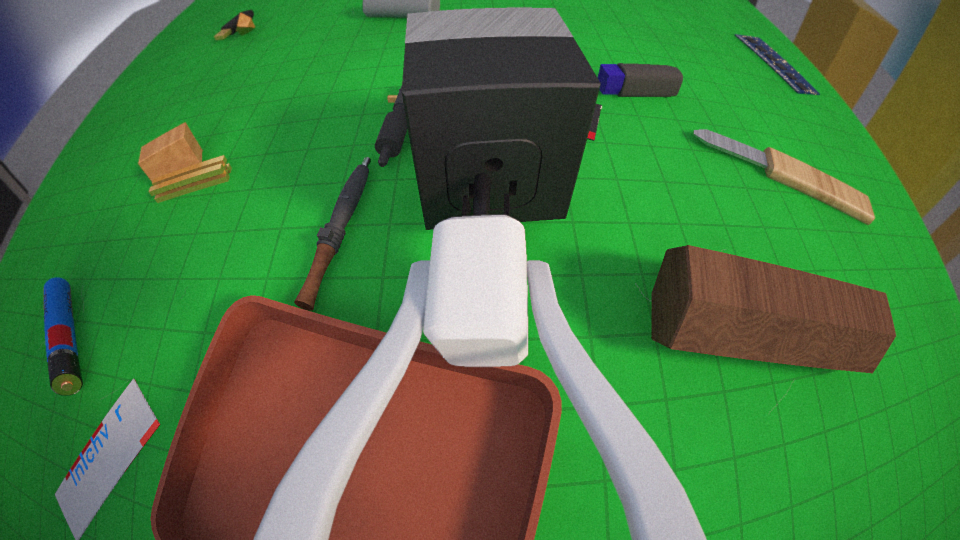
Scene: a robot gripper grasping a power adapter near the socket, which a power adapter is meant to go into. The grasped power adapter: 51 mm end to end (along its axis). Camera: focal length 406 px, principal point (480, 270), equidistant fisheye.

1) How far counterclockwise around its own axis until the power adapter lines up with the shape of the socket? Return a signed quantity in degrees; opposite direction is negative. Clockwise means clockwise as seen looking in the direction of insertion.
-8
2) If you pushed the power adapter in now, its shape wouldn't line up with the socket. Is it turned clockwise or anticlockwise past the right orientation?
It's turned anticlockwise past it.
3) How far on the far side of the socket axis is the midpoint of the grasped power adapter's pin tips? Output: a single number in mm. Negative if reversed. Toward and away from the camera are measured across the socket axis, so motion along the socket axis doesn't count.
2.0
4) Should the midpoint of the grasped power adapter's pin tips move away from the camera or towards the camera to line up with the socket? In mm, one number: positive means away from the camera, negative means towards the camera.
-2.0
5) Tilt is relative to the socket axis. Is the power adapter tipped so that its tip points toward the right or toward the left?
Its tip points toward the right.
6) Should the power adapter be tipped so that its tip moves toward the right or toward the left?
Its tip should move toward the left.
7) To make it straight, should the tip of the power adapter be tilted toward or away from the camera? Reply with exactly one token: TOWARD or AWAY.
AWAY
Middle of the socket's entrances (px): (493, 178)
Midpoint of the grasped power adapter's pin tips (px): (484, 189)
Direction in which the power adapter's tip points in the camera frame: [0.03, -0.88, 0.47]
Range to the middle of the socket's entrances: 12.5 cm
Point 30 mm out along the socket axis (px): (507, 261)
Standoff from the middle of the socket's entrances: 2.2 mm
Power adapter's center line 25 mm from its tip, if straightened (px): (495, 258)
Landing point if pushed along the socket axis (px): (484, 184)
